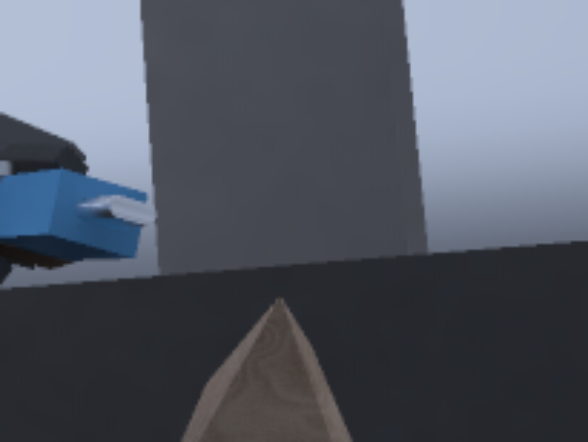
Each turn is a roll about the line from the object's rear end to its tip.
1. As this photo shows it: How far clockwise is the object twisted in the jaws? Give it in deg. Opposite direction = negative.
-27
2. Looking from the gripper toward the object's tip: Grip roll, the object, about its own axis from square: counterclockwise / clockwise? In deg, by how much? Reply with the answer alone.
Clockwise, 27°
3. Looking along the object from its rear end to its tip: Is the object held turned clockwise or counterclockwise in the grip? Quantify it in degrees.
Clockwise, 27°
